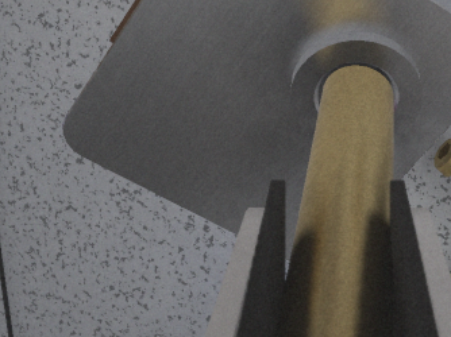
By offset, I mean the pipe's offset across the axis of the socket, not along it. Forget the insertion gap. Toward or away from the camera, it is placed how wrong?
Too much toward the camera
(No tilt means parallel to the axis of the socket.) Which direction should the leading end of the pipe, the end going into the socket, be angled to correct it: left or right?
left
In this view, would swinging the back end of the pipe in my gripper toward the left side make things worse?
Yes
